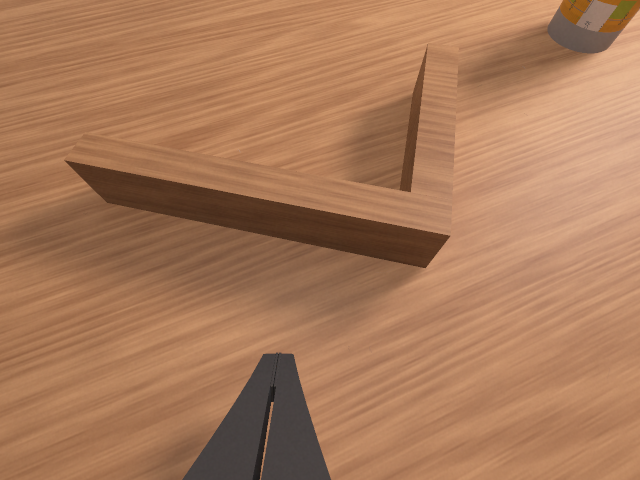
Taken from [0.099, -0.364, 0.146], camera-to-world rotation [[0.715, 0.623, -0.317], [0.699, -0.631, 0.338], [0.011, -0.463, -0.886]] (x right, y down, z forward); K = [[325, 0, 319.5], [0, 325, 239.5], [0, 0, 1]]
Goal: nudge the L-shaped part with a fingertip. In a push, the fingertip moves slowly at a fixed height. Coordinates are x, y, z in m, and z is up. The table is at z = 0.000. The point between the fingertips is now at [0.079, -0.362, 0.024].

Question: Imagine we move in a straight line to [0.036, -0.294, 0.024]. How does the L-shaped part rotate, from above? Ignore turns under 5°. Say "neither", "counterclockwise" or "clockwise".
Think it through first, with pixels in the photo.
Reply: The push goes from [279, 359] to [325, 182].
In the photo, it goes mostly up.
The center of mass is at [329, 173]. Projected to the push's height, it's at [330, 164].
The push's line passes through the center of mass.
Pushing up, through the center of mass, slides it with almost no turn.
Answer: neither
